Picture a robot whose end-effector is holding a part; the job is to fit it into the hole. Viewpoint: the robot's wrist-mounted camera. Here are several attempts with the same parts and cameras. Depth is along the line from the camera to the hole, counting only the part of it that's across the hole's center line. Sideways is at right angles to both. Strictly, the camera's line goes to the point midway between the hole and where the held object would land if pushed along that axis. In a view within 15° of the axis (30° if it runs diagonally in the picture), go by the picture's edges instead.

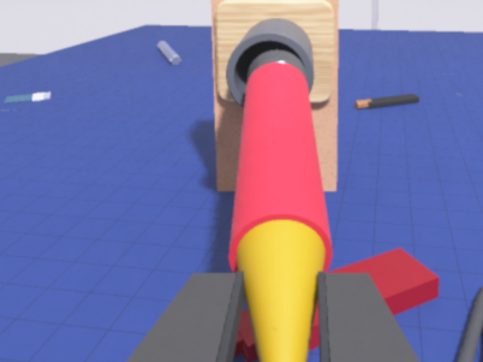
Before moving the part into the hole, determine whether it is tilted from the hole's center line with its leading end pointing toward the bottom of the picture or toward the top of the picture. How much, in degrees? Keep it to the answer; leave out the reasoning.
Up, 11°

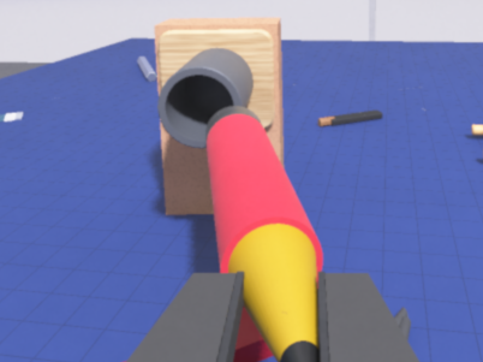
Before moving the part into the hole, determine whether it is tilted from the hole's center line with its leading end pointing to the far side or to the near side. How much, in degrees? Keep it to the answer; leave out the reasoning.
Far side, 7°
